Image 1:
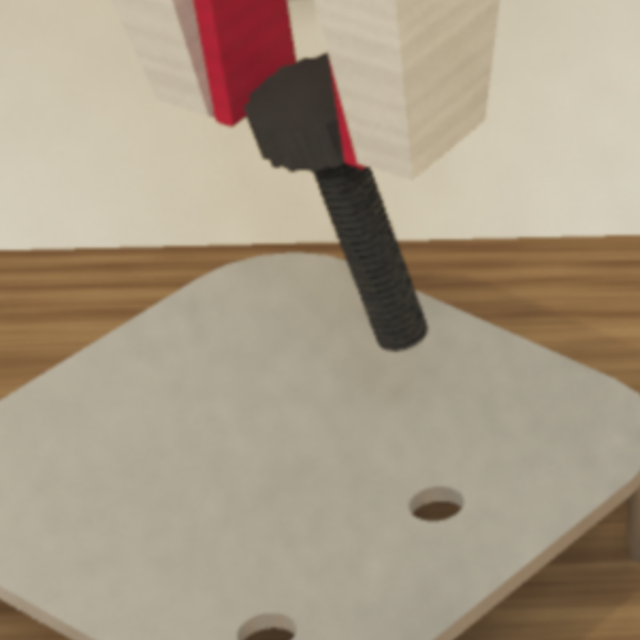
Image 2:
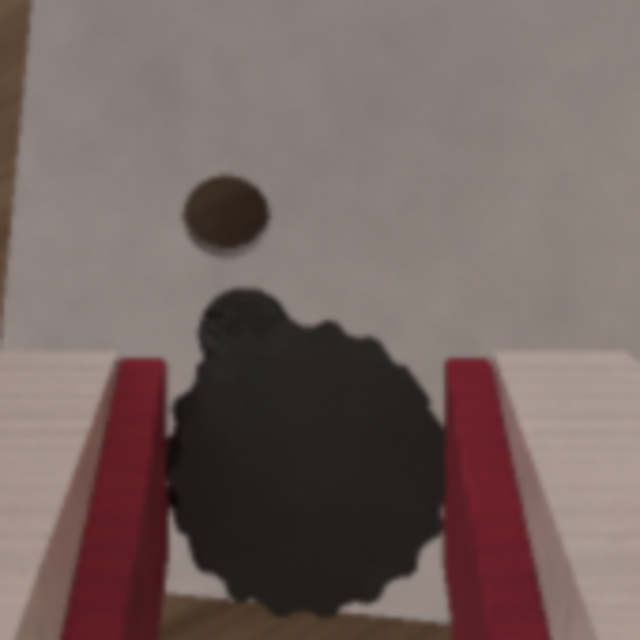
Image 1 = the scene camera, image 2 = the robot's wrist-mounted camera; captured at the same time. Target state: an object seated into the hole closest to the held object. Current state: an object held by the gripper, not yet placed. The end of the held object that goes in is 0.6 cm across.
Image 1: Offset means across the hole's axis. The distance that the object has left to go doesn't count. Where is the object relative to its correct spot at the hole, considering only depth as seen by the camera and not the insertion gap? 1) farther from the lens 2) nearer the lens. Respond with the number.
1
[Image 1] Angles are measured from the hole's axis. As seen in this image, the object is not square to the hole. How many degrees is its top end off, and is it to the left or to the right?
11 degrees, to the left
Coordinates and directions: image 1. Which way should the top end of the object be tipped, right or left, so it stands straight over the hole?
It should be tipped right.
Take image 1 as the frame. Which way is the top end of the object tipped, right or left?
It's tipped left.
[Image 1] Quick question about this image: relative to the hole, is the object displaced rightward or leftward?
It's displaced leftward.
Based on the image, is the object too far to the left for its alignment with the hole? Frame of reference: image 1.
Yes
